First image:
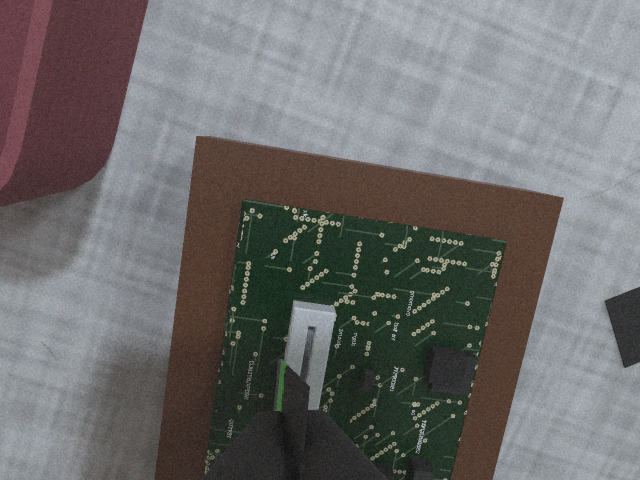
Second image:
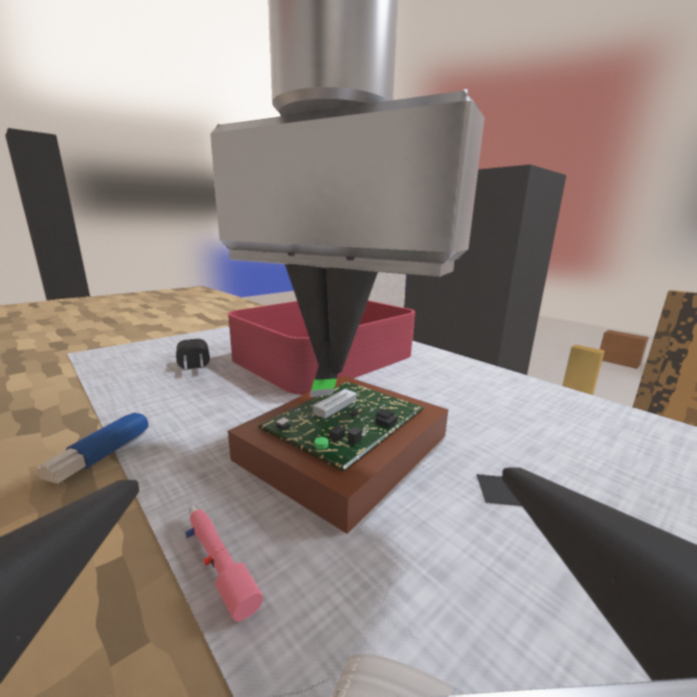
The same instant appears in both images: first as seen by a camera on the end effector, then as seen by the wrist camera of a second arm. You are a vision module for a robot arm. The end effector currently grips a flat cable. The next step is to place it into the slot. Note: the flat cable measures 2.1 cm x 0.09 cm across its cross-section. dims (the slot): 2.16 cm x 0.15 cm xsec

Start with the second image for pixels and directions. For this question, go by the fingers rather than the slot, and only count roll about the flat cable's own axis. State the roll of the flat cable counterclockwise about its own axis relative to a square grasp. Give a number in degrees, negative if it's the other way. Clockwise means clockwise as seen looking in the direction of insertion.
-6
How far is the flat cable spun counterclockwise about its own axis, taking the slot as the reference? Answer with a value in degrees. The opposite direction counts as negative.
2
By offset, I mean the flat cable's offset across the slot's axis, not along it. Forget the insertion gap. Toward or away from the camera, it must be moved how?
Away from the camera
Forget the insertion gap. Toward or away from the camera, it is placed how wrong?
Too much toward the camera
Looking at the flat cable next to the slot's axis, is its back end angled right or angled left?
right
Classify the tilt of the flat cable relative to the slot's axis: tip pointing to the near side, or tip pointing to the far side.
near side
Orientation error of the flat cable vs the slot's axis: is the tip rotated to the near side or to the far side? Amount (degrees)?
10° to the near side
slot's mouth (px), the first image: (303, 374)
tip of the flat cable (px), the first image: (275, 409)
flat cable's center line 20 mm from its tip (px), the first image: (289, 435)
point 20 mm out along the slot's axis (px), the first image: (307, 424)
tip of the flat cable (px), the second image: (321, 395)
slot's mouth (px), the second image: (335, 398)
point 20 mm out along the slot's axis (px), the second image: (335, 367)
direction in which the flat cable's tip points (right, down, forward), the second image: [-0.28, 0.95, 0.15]
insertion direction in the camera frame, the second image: [-0.02, 0.94, 0.33]
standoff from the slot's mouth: 3 mm
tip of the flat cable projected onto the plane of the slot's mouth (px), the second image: (321, 400)
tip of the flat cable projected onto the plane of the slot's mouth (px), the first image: (275, 401)
